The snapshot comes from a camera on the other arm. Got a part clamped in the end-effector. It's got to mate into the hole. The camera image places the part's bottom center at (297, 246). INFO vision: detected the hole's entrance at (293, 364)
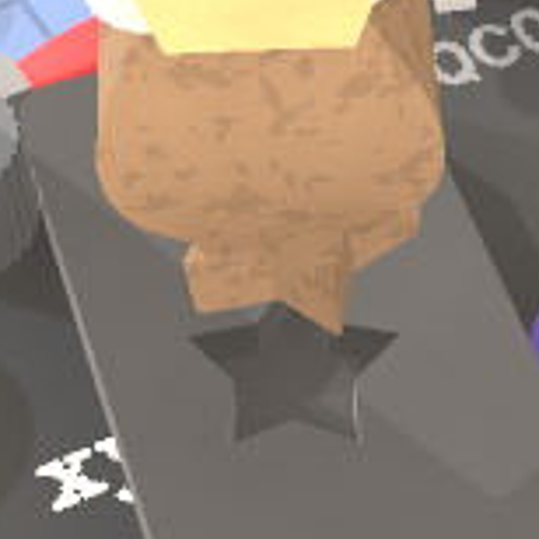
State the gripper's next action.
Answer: Swing the part's upper end 5 deg to the right, pivoting on its bottom. Twist it 16 deg anticlockwise, as seen from its upper end. Move the part 1.0 mm to the left and 0.6 mm further from the camera. Then guide it straight in.
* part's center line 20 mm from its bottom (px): (277, 140)
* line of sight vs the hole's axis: 32 deg
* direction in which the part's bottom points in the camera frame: [0.07, 0.53, 0.84]
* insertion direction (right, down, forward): [-0.01, 0.53, 0.85]
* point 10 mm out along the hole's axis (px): (292, 323)
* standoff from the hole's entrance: 27.9 mm
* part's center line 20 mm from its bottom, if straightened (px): (293, 140)
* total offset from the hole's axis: 1.2 mm
